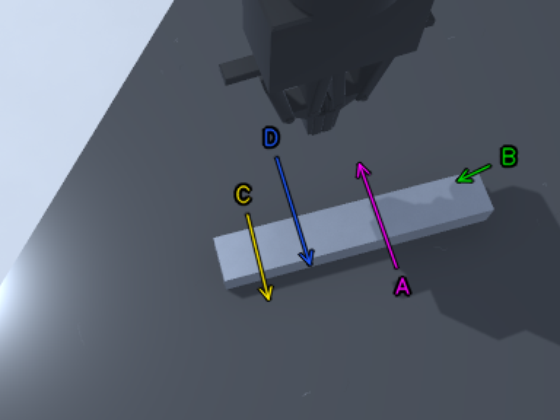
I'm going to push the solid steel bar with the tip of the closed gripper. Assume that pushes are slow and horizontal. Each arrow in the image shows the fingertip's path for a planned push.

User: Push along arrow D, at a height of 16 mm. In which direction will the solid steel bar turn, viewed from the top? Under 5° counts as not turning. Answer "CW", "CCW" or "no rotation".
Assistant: CCW
